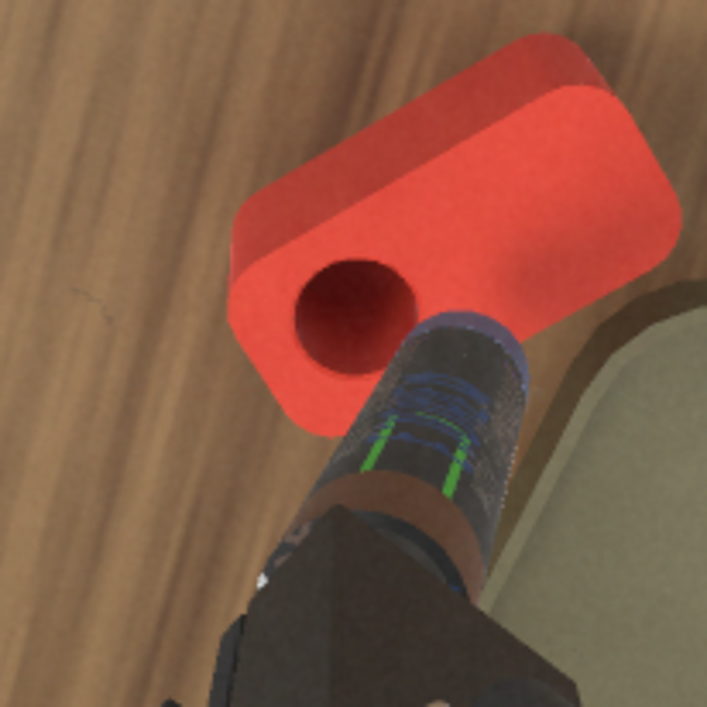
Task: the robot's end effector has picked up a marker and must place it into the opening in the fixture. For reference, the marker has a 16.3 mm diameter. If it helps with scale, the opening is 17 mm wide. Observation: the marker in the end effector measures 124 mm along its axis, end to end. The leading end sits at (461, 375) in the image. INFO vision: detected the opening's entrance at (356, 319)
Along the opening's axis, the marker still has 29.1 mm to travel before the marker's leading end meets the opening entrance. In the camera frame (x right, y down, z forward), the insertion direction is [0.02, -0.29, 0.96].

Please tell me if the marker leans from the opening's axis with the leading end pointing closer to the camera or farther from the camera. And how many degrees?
farther, 13°
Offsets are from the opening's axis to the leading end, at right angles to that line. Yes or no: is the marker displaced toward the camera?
Yes
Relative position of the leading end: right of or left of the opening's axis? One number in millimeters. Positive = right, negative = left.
12
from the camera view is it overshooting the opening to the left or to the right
to the right
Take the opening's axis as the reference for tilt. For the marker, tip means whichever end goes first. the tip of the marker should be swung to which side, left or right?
left
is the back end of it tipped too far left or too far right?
left
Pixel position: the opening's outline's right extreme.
(418, 307)
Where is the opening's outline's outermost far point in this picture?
(368, 376)
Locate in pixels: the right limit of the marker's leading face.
(520, 366)
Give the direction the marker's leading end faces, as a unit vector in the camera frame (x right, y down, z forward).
[0.20, -0.10, 0.97]
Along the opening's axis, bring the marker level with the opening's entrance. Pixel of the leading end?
(440, 292)
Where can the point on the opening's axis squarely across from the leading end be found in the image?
(367, 404)
